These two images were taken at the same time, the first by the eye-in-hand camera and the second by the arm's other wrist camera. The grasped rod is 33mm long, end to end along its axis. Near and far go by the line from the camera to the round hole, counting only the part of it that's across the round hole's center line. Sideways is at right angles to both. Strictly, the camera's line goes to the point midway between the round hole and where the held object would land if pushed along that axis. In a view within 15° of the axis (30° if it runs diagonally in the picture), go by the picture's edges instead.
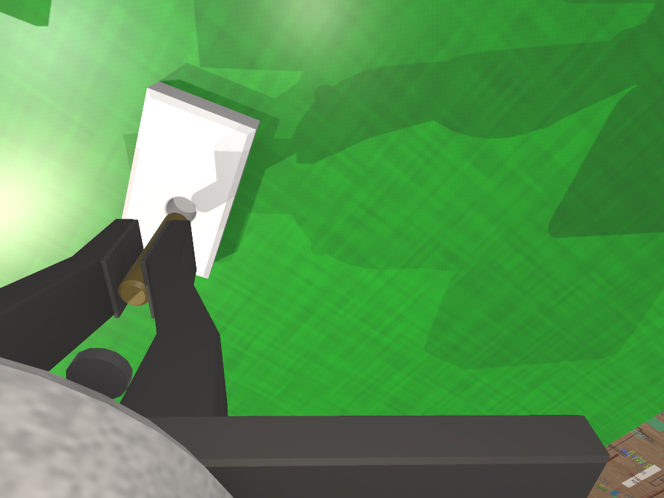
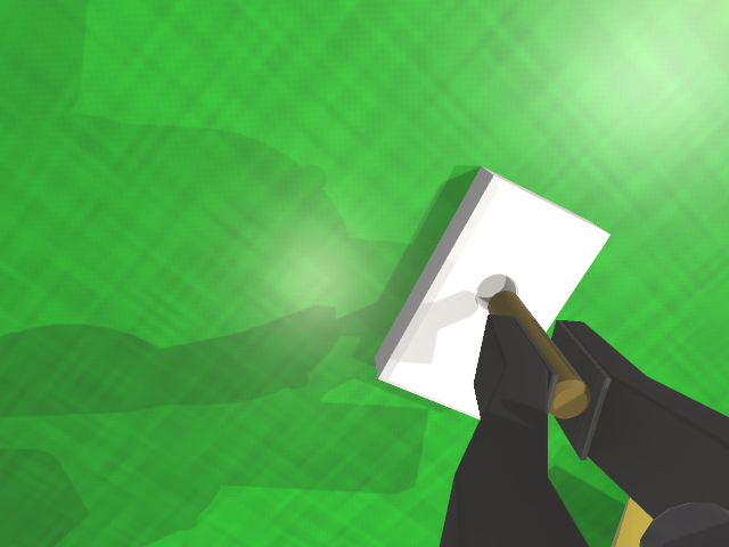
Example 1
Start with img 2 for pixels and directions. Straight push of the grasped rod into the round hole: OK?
Yes. It's lined up and straight, so push it straight in.
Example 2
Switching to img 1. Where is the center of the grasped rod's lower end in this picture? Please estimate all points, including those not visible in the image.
[177, 222]
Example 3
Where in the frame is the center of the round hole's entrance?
[181, 210]
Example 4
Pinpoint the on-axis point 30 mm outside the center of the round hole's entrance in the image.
[144, 269]
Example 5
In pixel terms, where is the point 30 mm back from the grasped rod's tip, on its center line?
[137, 287]
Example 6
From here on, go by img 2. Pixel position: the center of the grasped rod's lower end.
[503, 304]
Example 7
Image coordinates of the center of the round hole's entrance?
[496, 294]
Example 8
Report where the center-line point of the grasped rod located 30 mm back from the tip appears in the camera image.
[562, 391]
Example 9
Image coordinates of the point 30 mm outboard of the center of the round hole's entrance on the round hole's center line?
[550, 371]
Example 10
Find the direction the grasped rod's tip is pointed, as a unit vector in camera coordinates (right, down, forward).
[-0.05, -0.36, 0.93]
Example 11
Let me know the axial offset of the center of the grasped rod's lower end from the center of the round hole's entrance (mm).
6.1 mm
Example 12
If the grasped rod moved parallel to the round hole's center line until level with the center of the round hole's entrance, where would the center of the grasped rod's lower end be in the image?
[494, 291]
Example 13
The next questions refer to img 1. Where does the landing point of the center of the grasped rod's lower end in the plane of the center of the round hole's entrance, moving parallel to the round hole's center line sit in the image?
[183, 212]
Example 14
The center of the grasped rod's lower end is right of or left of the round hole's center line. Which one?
Right
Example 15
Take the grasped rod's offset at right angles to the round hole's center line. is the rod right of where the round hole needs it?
yes
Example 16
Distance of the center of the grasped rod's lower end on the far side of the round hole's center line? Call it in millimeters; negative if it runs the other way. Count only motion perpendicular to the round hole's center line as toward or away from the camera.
+0.1
